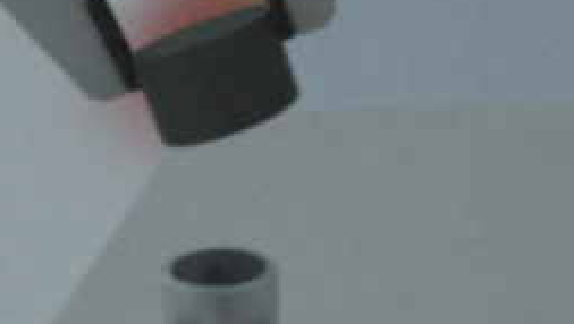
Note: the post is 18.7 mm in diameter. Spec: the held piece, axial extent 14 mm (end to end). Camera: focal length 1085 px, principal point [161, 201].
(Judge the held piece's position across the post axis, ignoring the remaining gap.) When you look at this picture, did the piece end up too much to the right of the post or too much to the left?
right

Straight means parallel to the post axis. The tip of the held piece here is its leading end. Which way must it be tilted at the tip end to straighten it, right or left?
left

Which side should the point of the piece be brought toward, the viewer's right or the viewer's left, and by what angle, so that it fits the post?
The viewer's left, 18°
